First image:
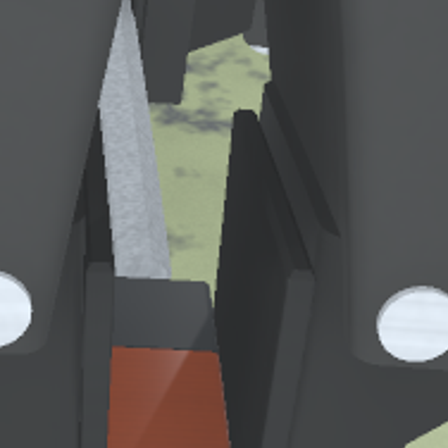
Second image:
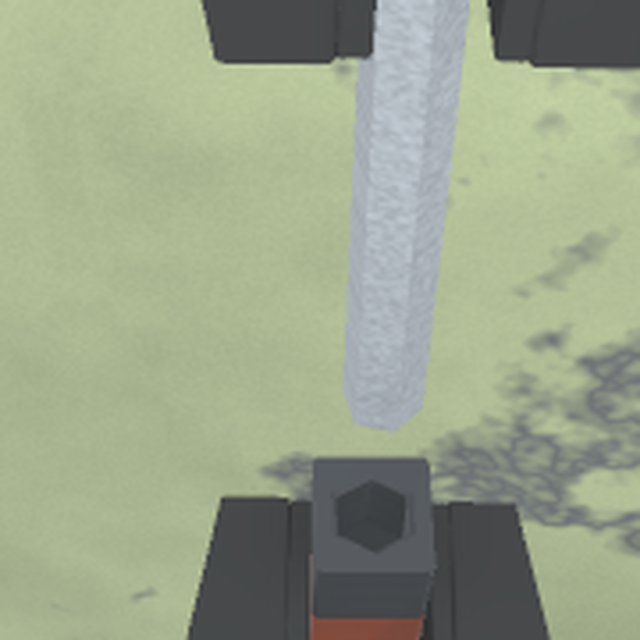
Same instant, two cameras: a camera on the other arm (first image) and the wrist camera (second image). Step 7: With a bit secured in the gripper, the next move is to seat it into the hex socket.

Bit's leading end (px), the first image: (139, 282)
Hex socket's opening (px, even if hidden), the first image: (147, 324)
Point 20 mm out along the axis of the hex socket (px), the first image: (136, 184)
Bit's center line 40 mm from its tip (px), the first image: (114, 57)
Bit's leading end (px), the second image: (382, 401)
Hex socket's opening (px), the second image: (373, 513)
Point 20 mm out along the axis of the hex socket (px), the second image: (392, 367)
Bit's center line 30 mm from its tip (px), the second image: (404, 134)
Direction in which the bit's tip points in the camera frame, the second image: [0.00, 0.54, 0.84]
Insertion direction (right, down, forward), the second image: [-0.02, 0.56, 0.83]
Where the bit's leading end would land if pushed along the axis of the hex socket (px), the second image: (373, 469)
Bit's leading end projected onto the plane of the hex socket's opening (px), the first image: (145, 356)

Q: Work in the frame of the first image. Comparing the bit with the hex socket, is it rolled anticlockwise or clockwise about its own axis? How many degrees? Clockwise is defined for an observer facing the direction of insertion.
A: Anticlockwise, 16°

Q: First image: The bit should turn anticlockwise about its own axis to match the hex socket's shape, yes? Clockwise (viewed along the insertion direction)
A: No

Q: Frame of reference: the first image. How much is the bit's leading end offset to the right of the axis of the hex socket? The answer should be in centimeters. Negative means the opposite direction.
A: -0.04

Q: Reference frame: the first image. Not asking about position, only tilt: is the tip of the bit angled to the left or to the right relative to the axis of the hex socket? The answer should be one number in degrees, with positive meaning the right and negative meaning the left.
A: 1

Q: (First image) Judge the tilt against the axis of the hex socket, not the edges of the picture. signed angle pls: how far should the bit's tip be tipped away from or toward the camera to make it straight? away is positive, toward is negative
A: -2°

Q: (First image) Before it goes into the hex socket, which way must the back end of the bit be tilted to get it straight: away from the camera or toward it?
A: The back end must be tilted 2° away from the camera.

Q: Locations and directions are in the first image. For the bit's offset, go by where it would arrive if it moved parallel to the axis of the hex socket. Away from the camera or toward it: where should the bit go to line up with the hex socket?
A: Toward it

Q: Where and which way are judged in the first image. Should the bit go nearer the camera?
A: Yes

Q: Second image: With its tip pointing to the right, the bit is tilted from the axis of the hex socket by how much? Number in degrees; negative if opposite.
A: 1
